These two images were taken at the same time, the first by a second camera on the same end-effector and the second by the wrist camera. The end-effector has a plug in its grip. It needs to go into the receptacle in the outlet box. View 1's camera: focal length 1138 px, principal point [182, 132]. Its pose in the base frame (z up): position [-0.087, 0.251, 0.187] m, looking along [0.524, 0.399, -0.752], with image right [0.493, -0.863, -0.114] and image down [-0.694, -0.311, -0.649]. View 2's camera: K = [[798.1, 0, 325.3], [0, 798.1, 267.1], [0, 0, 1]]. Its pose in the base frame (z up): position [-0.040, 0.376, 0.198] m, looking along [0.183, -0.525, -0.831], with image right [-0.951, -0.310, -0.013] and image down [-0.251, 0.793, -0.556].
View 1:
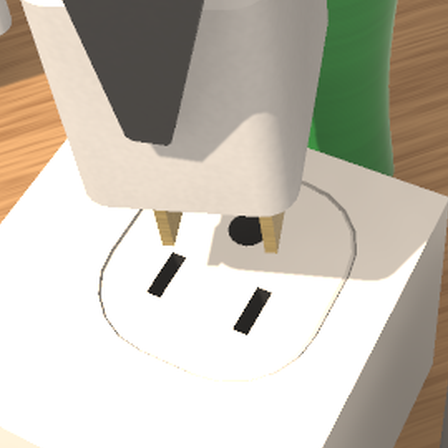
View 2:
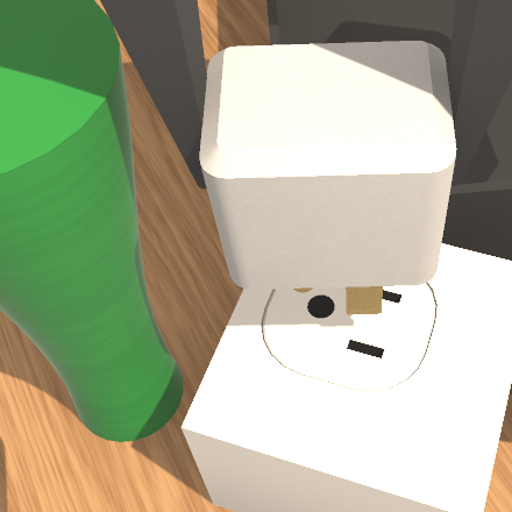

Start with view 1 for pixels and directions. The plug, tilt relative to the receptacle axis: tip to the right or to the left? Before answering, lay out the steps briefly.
Tip at [231, 197]
20 mm back along its center line: [209, 87]
If it were straight, that would be at [216, 90]
The difference has a component of 6.1 px to the left
At about 8.88 px/mm, that's 6.1 / 8.88 = 0.7 mm
Its upper end leans asin(0.7 / 20) = 2° that way, so its tip points to the right
=> Right
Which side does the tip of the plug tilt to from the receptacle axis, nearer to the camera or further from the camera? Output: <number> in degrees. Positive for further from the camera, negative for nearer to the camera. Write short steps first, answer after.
If it were straight, the plug would be seen about 38° from end-on
It's seen about 39° from end-on
Its upper end leans 39 - 38 = 1° further from the camera, so its tip points nearer to the camera
=> -1
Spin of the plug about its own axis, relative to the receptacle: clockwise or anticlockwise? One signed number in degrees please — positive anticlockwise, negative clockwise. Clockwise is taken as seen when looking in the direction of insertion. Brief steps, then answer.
Across its tip, its midline runs from [176, 194] to [287, 201]
Matched to the receptacle, that would run from [182, 181] to [281, 215]
So it's rolled about 19° anticlockwise
=> 19
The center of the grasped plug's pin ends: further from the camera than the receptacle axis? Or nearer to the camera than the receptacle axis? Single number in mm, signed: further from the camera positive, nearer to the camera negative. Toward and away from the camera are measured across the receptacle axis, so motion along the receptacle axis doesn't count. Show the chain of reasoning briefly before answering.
View 1: tip at [231, 197], receptacle at [227, 262]
View 2: tip at [334, 281], receptacle at [349, 314]
Let g be the gap along the axis, d the offset away from view 1's camera, and s the offset to the right in view 1
s ≈ 1.6 mm
In view 1 it looks 7.9 mm out along the axis: 0.57 g + 0.82 d - 0.01 s = 7.9
In view 2 it looks 5.9 mm out along the axis: 0.51 g - 0.28 d + 0.82 s = 5.9
Solving: g = 10.3 mm, d = 2.5 mm
=> 2.5
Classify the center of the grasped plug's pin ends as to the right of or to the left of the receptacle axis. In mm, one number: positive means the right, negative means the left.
1.6
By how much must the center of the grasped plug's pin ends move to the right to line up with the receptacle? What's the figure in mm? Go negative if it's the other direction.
-1.6
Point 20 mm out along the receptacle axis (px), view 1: [213, 166]
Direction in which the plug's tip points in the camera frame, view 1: [0.15, 0.67, 0.73]
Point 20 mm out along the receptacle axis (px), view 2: [351, 256]
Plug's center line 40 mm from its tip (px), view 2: [328, 140]
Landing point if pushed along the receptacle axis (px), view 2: [335, 310]
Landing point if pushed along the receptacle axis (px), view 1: [237, 245]
